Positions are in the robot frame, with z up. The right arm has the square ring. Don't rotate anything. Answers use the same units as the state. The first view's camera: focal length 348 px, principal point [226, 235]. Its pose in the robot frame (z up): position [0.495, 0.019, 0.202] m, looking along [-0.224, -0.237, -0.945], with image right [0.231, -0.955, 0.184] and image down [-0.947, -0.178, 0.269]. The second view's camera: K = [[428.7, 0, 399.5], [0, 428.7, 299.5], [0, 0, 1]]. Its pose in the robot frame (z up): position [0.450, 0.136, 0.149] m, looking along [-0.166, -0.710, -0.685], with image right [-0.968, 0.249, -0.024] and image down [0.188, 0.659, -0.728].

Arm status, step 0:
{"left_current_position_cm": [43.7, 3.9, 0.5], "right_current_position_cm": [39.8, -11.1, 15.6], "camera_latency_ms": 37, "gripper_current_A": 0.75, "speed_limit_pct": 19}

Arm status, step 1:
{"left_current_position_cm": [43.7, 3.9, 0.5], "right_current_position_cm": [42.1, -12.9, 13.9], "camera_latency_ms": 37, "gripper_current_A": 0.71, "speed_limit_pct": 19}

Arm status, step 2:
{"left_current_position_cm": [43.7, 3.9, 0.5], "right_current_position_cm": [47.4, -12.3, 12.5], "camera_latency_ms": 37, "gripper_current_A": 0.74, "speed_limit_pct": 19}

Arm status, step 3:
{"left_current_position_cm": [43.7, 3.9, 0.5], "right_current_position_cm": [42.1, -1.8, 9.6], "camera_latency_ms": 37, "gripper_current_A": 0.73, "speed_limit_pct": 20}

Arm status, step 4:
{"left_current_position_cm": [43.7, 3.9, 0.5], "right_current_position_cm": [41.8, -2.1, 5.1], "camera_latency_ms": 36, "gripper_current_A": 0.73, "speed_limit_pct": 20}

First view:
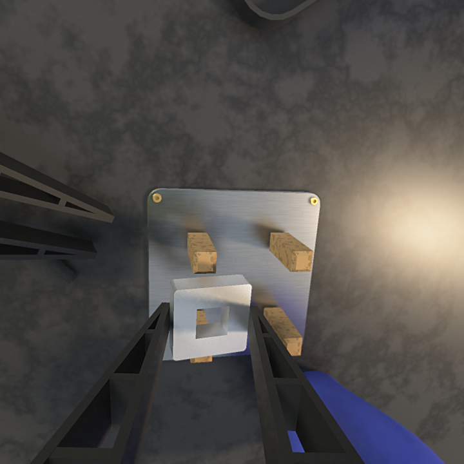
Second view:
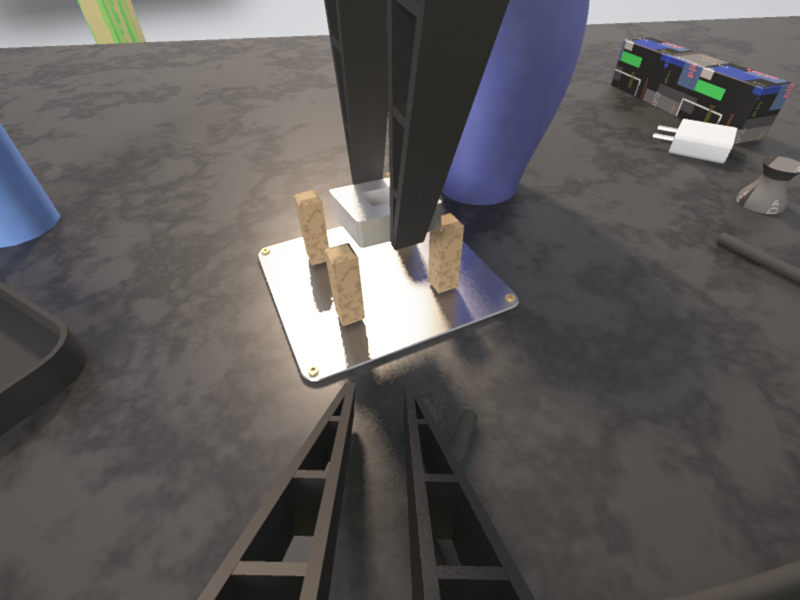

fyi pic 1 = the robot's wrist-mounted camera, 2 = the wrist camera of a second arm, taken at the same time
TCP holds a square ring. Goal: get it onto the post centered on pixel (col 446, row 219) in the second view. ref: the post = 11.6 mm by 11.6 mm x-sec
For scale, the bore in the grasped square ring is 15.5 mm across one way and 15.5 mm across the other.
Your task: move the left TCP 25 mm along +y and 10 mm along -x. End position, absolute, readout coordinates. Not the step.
[42.7, 6.4, 0.5]
